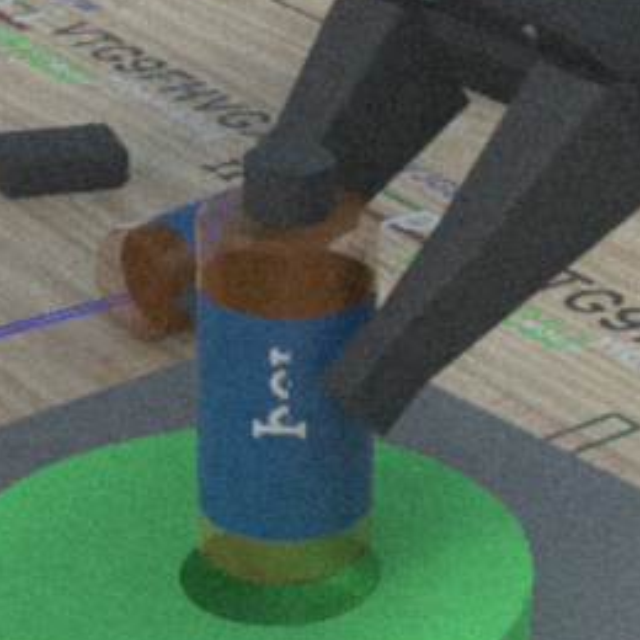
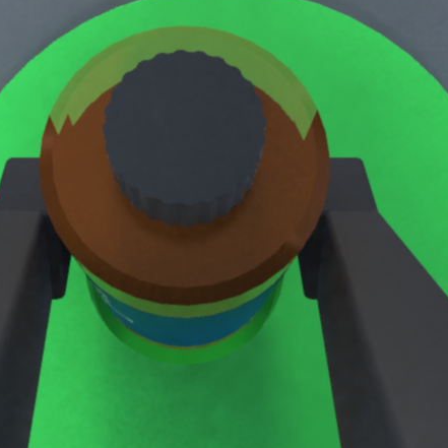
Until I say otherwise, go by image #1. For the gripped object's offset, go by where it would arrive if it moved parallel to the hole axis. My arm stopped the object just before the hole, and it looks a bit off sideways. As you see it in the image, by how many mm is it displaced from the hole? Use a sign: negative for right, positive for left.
-0.9 mm

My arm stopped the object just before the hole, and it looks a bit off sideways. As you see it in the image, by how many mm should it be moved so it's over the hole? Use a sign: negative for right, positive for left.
+0.9 mm

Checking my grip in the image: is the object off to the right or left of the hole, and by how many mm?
Right, 0.9 mm
